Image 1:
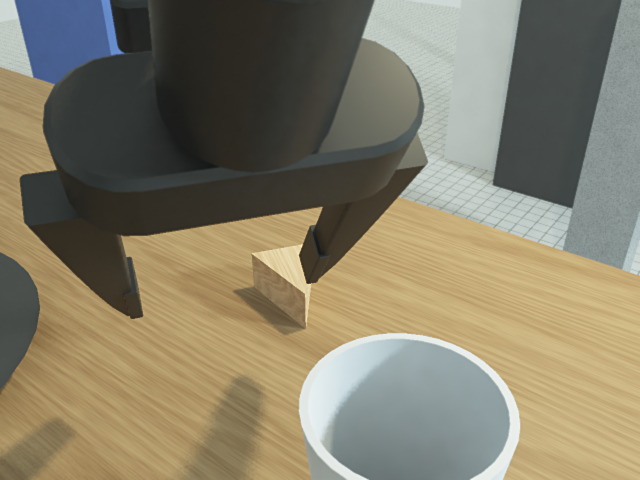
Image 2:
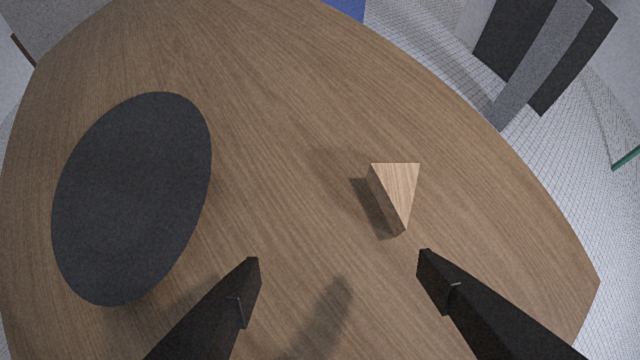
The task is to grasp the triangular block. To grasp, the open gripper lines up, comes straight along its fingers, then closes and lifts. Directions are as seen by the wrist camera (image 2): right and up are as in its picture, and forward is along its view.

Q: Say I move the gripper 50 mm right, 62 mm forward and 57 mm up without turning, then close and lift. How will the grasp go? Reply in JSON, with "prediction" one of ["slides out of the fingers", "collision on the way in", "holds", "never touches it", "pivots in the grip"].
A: {"prediction": "never touches it"}
